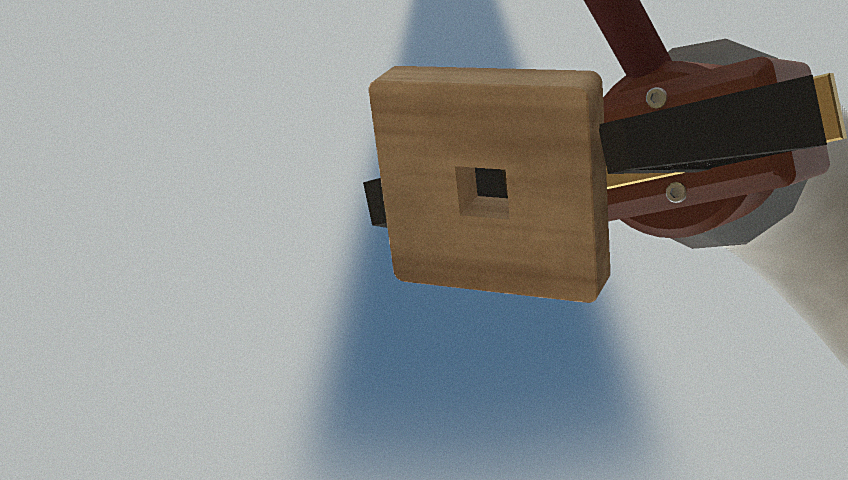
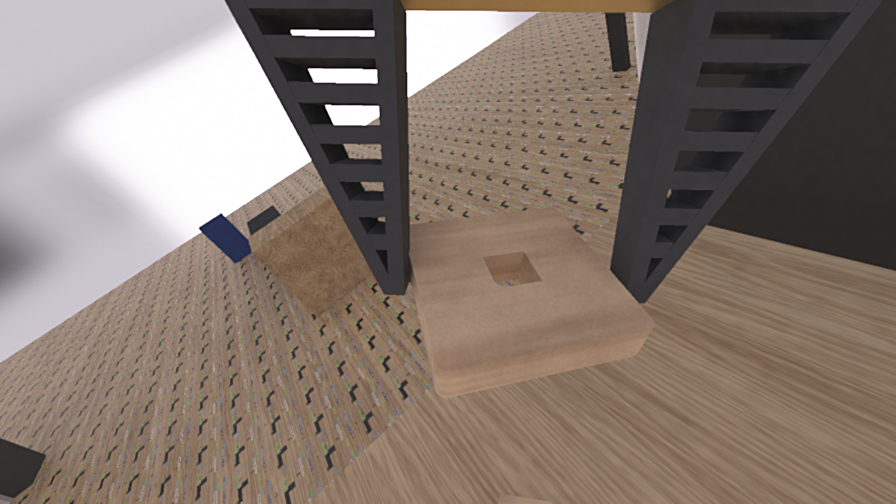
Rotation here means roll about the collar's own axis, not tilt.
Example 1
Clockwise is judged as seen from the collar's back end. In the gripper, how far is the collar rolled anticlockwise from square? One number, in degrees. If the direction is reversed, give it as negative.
16

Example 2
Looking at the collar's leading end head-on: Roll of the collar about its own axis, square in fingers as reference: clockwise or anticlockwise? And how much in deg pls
16° clockwise

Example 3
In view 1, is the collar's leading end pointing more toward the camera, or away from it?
toward

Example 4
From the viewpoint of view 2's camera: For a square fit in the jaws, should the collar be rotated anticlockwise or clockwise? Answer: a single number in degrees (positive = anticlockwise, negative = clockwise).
-16
